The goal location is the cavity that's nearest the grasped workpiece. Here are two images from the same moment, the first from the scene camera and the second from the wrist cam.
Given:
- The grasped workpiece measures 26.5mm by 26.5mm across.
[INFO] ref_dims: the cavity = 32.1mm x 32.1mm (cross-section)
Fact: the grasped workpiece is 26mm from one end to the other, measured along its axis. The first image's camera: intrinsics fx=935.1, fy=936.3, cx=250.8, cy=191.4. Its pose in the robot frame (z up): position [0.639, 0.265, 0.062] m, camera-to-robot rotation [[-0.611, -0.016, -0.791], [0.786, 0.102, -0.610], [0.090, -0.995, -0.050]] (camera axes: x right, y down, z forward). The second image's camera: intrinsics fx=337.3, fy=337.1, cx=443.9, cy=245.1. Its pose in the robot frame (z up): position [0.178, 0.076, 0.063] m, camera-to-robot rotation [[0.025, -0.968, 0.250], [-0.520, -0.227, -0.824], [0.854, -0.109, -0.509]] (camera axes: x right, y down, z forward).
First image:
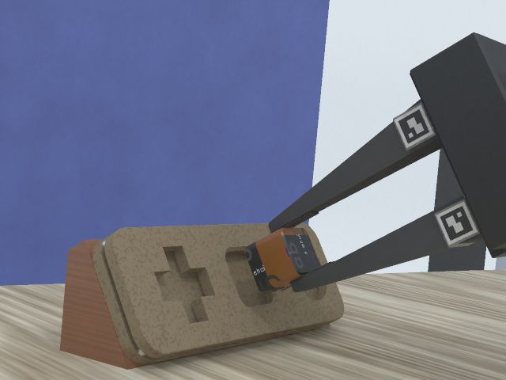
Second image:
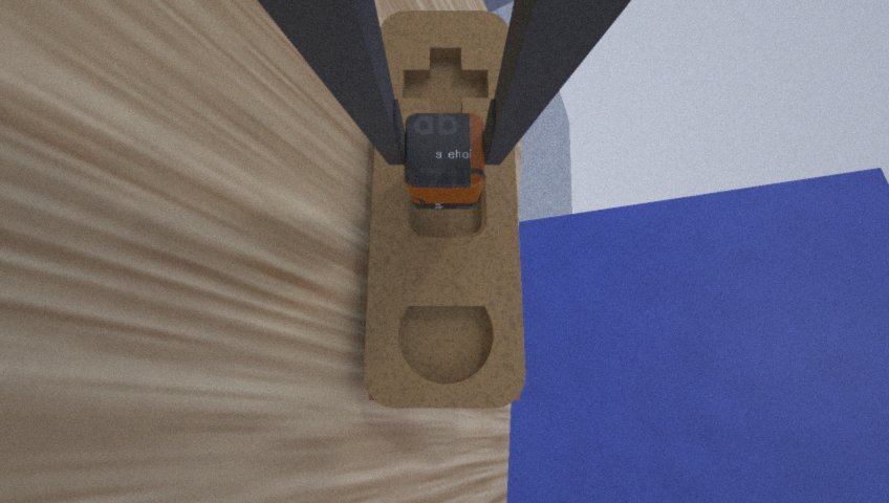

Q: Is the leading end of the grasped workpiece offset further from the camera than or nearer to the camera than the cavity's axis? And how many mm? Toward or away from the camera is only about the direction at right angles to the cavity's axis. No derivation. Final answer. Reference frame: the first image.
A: Nearer, 4.3 mm
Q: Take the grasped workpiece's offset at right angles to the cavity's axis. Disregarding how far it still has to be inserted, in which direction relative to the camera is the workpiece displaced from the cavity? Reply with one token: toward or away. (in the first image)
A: toward
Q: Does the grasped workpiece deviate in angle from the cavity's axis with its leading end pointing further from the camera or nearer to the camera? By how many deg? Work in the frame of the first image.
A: Nearer, 1°
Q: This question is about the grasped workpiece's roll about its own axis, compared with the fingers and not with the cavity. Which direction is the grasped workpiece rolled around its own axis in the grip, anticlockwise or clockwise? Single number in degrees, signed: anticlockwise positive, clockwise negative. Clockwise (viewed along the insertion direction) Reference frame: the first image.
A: 0
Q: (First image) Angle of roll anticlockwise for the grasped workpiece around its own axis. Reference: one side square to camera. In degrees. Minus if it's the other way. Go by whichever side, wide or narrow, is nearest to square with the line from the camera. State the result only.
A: -12
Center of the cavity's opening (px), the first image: [251, 276]
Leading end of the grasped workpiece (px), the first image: [264, 269]
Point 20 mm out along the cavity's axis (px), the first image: [279, 262]
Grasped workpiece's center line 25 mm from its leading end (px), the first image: [300, 250]
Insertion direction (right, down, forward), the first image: [-0.74, 0.43, 0.51]
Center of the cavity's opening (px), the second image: [445, 198]
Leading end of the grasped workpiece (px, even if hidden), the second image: [444, 178]
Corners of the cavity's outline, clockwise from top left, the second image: [409, 164], [481, 164], [483, 234], [408, 234]
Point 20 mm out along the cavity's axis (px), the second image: [445, 180]
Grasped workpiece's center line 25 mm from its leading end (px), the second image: [444, 149]
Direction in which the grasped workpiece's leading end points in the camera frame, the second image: [0.00, 0.18, 0.98]
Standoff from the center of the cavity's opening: 11.9 mm
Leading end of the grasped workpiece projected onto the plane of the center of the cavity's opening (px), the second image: [444, 189]
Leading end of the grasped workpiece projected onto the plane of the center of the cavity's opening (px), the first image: [247, 277]
